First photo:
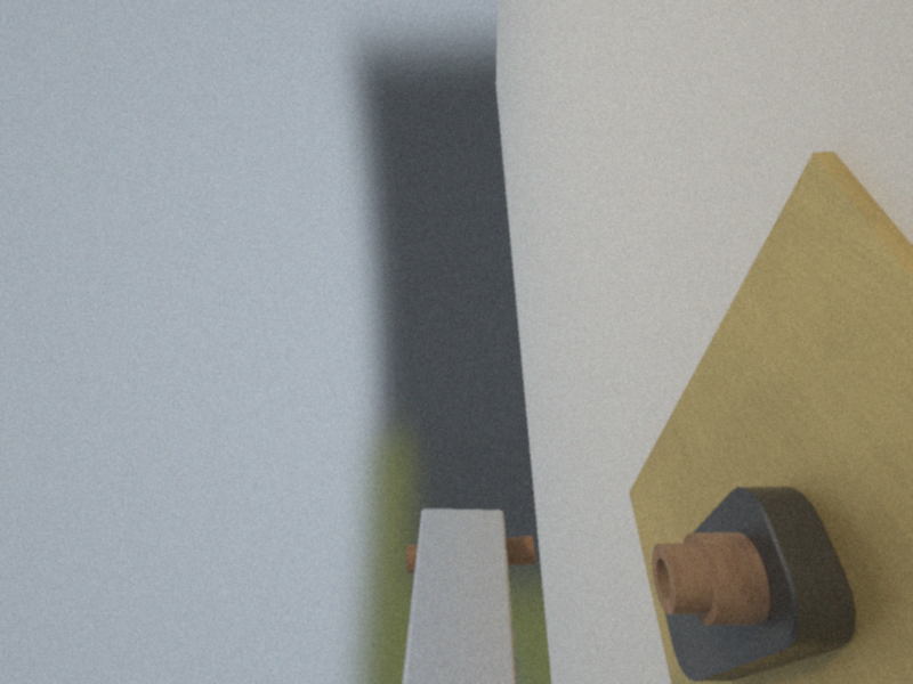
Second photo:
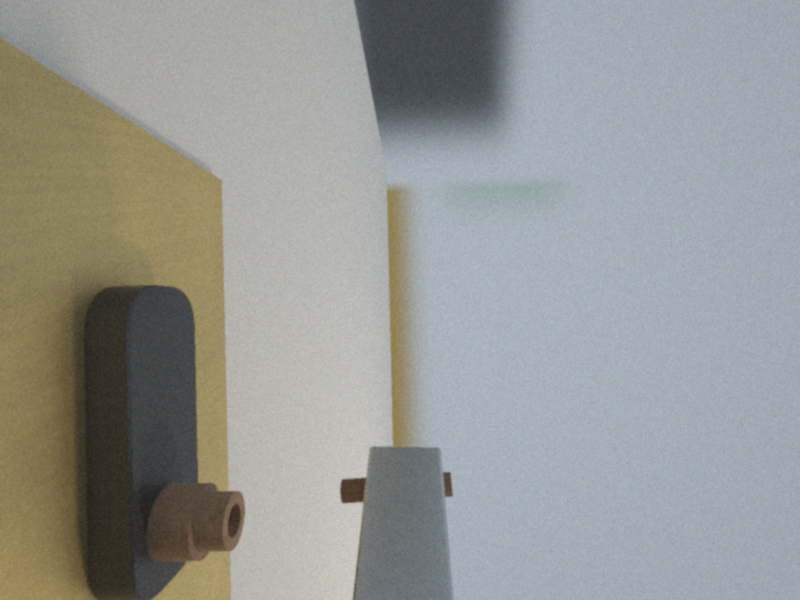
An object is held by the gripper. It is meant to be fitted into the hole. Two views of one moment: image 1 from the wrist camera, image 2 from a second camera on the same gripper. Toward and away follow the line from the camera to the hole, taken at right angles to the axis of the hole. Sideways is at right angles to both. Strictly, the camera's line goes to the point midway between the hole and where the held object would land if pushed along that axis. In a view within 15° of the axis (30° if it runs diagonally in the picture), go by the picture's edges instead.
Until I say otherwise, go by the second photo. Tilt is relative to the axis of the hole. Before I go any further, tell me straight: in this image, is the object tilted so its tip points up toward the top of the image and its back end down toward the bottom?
No
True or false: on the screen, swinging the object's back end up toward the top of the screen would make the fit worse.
True
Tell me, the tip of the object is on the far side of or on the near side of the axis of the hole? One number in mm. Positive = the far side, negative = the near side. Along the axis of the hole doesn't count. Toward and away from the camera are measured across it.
5.4
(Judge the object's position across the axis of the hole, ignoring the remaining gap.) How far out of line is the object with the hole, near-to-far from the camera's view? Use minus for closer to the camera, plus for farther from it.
+5.4 mm
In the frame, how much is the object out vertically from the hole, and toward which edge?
6.6 mm, toward the top edge
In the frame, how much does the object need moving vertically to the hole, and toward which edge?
6.6 mm, toward the bottom edge
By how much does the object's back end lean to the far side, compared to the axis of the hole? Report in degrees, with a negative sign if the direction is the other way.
-4
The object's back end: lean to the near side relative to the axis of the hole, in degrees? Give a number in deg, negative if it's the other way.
4
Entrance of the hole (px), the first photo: (663, 578)
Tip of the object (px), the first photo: (533, 549)
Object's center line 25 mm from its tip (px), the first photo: (425, 558)
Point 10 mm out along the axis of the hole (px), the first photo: (615, 579)
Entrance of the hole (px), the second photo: (234, 520)
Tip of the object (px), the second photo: (342, 491)
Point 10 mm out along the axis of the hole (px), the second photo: (273, 519)
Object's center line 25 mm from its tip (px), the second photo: (436, 485)
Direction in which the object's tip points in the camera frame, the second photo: [-0.99, 0.10, 0.08]
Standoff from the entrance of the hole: 26.2 mm
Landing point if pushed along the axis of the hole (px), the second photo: (245, 492)
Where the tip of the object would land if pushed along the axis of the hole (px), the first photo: (650, 547)
